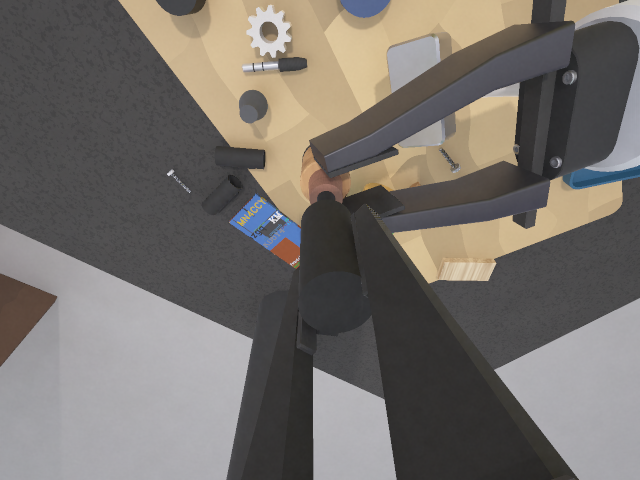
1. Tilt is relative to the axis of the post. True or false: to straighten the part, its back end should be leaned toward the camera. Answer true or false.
false

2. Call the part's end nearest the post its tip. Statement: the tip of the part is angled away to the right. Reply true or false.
false

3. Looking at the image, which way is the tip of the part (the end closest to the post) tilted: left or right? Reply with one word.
left
